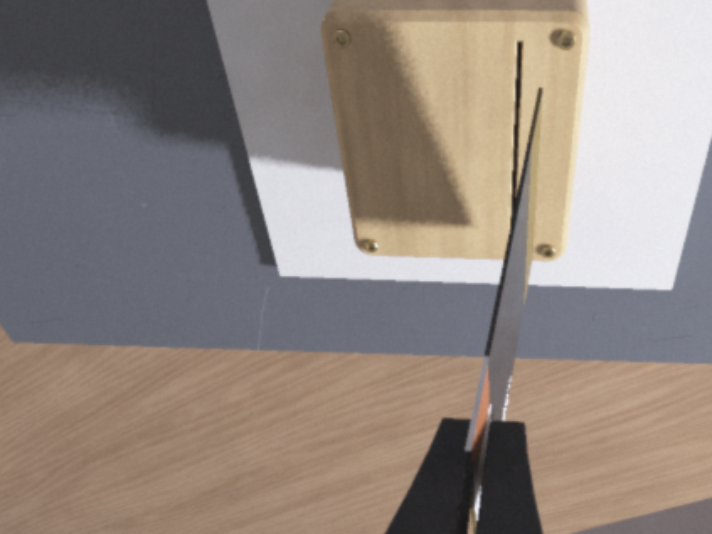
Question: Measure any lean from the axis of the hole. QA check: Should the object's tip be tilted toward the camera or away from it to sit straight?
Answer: The tip should be tilted 11.8° away from the camera.

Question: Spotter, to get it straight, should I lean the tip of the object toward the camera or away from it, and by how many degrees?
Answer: Away from the camera, 11.8°

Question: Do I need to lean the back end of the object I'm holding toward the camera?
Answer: Yes.

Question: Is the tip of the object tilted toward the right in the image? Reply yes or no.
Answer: yes

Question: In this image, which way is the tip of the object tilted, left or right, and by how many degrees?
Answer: Right, 6.3 degrees

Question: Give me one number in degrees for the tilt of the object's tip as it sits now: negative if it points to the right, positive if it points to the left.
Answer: -6.3°

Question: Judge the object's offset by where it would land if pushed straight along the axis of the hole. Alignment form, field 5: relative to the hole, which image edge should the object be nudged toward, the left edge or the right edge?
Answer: Left edge
